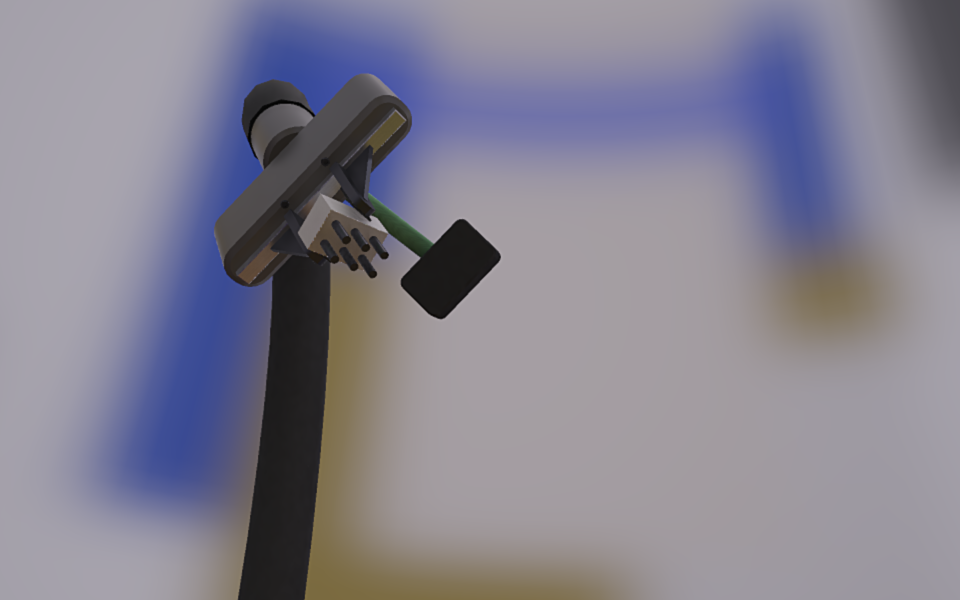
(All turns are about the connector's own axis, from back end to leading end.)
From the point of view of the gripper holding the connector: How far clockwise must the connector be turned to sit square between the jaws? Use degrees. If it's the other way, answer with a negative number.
-15

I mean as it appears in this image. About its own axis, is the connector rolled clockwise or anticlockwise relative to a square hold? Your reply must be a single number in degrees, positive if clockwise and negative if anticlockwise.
-15
